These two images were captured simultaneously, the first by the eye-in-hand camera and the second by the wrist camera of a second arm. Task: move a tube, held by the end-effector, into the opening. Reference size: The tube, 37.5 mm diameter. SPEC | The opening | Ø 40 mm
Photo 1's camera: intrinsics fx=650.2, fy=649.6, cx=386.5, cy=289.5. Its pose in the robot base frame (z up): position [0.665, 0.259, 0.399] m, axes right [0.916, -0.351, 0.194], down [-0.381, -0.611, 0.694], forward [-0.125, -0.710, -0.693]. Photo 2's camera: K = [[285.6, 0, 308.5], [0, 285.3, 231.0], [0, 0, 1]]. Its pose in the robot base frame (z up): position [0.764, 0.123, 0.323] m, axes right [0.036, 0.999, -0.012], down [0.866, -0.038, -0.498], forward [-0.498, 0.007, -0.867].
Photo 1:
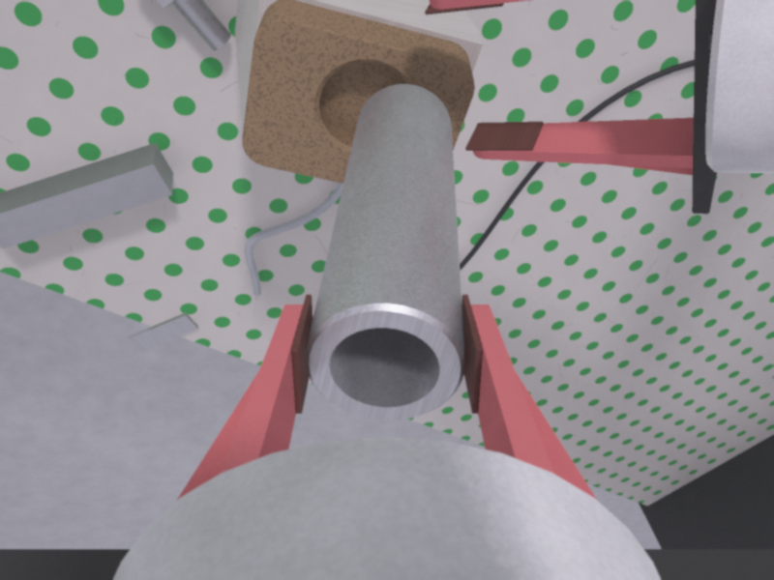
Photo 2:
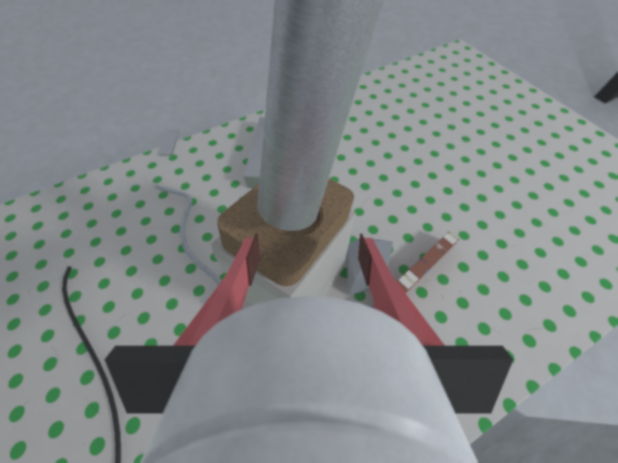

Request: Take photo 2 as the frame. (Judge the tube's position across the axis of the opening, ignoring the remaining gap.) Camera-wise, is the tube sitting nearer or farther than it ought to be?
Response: nearer
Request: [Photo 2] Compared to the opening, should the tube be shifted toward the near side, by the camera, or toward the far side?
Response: Toward the far side, 15.3 mm.
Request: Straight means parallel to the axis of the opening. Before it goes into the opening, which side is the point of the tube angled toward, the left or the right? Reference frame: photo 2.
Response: It's angled toward the left.
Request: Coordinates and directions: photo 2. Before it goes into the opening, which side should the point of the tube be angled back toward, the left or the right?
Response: It should be angled back toward the right.
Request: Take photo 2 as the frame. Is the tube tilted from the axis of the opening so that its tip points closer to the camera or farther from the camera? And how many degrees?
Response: 1.5 degrees closer
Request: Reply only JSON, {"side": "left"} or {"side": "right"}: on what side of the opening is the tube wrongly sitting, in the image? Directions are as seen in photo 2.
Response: {"side": "left"}
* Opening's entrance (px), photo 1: x=366, y=110
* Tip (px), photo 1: x=404, y=130
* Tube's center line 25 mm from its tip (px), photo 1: x=401, y=158
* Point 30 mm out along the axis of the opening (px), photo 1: x=364, y=146
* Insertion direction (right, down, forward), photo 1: [0.00, -0.67, 0.74]
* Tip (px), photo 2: x=288, y=207
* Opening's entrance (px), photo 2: x=292, y=212
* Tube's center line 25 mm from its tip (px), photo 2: x=294, y=175
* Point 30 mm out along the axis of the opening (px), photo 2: x=295, y=179
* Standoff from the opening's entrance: 20.3 mm
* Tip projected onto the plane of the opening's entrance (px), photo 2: x=286, y=228
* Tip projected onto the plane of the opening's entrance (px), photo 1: x=403, y=107
